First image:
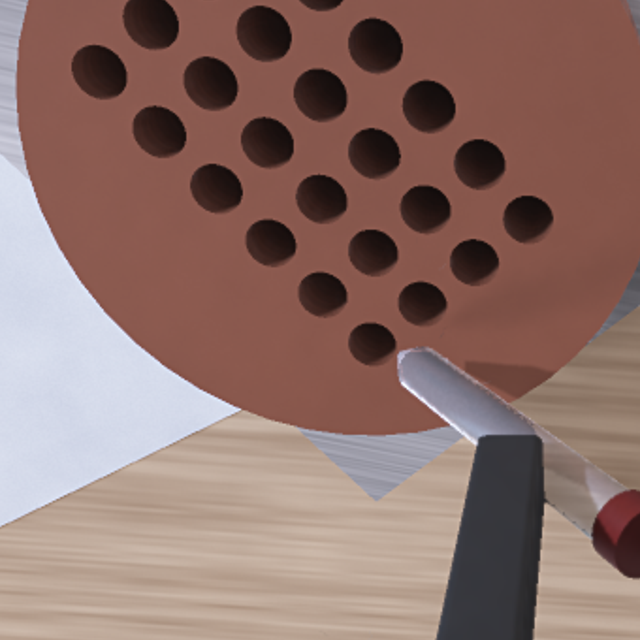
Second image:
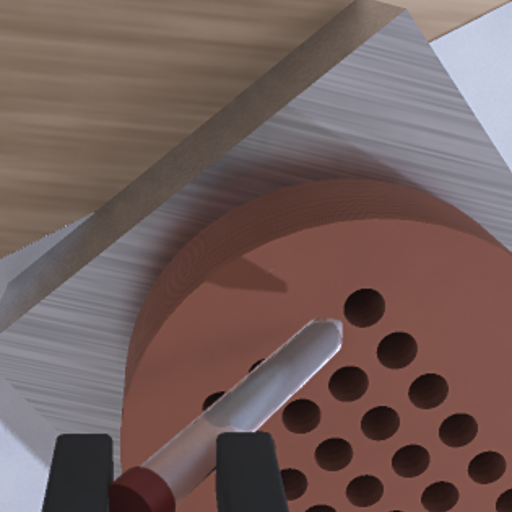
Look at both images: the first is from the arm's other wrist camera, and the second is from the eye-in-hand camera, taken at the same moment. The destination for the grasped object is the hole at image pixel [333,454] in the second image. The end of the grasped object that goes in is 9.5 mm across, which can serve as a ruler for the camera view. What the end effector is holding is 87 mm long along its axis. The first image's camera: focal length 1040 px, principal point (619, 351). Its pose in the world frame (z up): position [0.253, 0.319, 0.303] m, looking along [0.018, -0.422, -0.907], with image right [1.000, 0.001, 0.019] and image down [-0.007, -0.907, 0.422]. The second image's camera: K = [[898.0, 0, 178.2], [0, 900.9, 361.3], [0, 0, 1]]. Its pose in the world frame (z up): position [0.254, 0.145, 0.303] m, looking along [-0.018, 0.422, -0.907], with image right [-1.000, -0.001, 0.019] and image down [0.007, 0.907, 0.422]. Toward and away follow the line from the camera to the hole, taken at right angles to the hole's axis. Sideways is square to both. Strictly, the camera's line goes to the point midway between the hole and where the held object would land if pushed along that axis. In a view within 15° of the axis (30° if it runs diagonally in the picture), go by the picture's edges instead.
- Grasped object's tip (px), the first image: (402, 355)
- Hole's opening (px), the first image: (374, 154)
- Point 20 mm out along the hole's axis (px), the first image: (352, 181)
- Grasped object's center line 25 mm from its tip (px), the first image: (456, 397)
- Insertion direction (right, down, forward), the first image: [-0.02, -0.42, 0.91]
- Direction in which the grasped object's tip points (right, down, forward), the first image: [-0.57, -0.31, 0.76]
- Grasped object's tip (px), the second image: (337, 324)
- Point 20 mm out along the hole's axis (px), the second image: (348, 496)
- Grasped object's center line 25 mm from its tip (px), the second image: (291, 366)
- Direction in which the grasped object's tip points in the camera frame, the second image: [0.53, -0.39, 0.75]
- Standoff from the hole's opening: 0.0078 m
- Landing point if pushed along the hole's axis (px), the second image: (331, 311)
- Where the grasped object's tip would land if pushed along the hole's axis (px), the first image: (409, 340)

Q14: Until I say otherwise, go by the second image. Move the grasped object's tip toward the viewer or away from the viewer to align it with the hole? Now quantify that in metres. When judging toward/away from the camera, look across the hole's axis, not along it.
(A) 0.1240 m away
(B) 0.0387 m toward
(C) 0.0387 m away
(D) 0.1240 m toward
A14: C

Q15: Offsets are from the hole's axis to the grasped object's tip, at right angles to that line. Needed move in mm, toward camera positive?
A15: -38.7 mm

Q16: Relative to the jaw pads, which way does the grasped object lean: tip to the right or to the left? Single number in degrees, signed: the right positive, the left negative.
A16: 33

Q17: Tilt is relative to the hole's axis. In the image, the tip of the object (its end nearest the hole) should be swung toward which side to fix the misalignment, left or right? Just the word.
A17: left

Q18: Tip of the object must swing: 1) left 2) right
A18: 1
